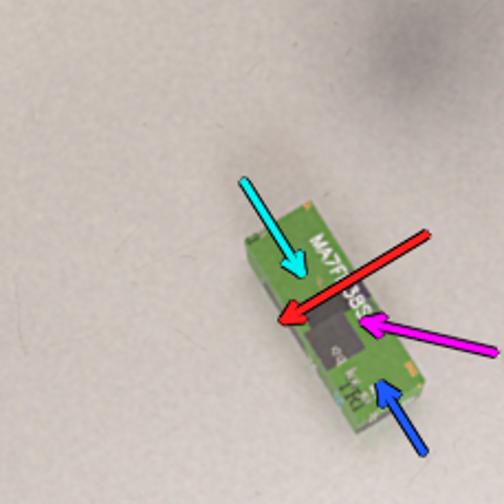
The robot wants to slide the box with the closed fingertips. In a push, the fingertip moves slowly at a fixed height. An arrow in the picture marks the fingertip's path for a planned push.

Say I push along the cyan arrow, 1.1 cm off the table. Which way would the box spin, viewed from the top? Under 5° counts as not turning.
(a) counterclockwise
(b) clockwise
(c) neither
c

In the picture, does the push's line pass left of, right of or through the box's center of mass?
Through it

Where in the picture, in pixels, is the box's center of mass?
(333, 319)

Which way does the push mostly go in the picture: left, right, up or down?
down

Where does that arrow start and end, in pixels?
From (243, 181) to (301, 273)
